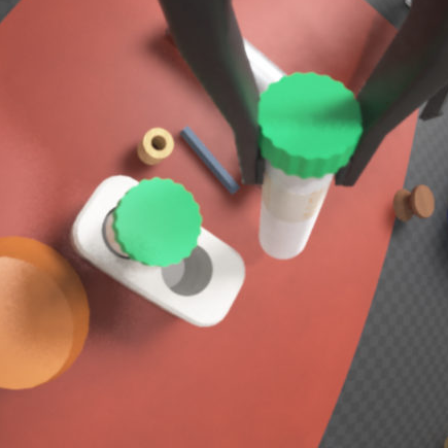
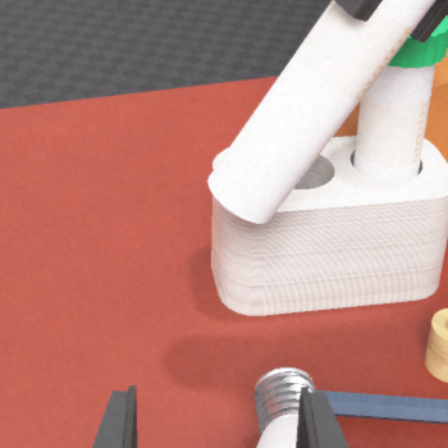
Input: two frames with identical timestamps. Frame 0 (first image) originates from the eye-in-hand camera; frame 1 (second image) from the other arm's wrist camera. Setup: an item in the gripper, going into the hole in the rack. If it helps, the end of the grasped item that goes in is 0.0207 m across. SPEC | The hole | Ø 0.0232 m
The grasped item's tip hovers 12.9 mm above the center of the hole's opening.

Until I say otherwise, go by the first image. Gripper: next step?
Tilt the item's back end 17 degrees down in the image and 27 degrees farther from the camera, pivoting on its tip. Move the item 13 mm down in the image and 39 mm closer to the camera. Then push it straight in.
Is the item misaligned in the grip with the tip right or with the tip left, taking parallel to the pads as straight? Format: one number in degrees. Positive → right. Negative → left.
0
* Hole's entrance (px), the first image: (187, 269)
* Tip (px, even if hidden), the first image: (282, 237)
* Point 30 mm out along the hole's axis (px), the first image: (214, 272)
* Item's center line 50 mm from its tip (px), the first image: (294, 187)
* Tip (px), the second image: (237, 200)
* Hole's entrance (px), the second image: (298, 168)
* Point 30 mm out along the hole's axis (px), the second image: (304, 86)
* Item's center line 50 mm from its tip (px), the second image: (341, 57)
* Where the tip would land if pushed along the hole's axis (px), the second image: (236, 237)
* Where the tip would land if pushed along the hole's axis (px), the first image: (267, 238)
